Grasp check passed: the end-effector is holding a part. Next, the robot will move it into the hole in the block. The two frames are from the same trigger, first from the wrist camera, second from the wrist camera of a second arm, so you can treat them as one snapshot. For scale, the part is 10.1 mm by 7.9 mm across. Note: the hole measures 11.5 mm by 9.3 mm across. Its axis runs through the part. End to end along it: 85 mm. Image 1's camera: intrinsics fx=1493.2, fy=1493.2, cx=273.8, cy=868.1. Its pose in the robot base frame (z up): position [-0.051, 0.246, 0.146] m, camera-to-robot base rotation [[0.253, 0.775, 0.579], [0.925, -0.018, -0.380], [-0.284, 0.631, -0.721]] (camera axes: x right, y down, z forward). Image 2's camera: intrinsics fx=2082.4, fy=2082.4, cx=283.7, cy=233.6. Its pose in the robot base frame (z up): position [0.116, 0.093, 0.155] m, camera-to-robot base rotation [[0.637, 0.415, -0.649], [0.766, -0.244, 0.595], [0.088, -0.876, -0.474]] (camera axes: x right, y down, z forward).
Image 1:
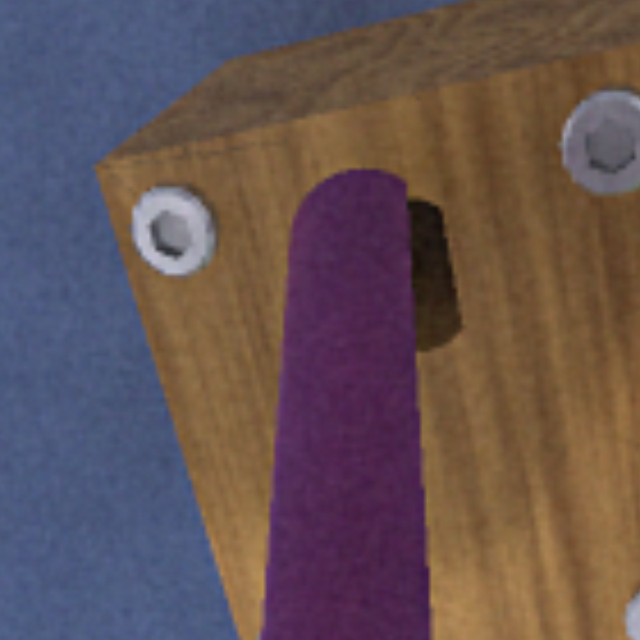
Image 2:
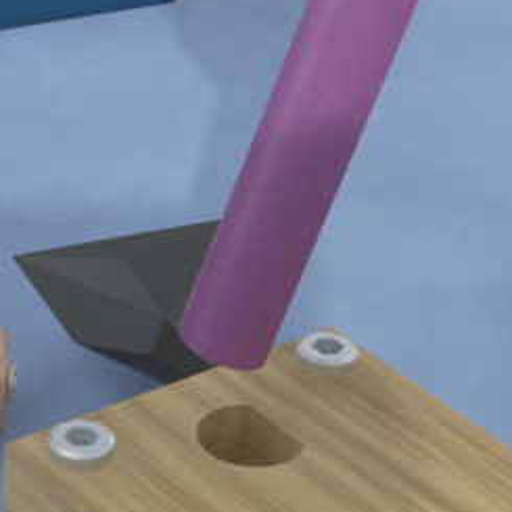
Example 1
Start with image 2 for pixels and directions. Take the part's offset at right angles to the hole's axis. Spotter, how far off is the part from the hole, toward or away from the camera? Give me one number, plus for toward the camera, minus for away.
-4.0 mm

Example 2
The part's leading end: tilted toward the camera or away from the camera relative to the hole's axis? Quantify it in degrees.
toward, 1.8 deg

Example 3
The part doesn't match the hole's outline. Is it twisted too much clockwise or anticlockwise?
clockwise

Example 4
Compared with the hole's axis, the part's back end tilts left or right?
right
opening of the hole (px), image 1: (406, 278)
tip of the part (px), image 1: (362, 243)
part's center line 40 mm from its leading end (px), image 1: (364, 585)
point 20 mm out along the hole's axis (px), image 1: (339, 383)
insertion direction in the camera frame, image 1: [0.28, -0.63, 0.72]
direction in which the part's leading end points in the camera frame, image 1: [0.04, -0.72, 0.69]
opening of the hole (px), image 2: (250, 435)
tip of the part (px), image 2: (224, 342)
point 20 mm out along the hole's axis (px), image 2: (266, 268)
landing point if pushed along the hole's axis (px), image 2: (218, 411)
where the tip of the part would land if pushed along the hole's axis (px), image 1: (390, 204)

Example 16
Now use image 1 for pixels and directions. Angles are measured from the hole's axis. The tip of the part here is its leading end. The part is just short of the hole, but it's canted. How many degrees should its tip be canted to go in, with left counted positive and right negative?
-14.3°

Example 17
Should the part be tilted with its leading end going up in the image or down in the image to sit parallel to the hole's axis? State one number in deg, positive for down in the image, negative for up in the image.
+5.1

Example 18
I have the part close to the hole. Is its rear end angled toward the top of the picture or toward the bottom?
Bottom
